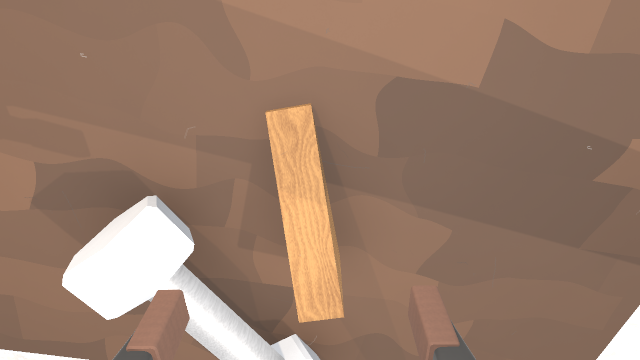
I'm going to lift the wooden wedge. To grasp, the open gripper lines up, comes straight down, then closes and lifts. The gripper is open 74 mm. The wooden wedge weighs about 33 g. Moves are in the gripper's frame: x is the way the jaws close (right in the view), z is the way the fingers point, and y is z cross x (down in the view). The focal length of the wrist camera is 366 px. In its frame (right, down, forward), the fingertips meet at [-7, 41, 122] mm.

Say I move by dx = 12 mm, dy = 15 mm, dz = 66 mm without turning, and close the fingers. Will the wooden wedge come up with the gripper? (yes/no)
yes

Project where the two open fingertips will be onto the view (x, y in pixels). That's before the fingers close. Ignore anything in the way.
[258, 227] and [403, 225]

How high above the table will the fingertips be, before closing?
21 mm
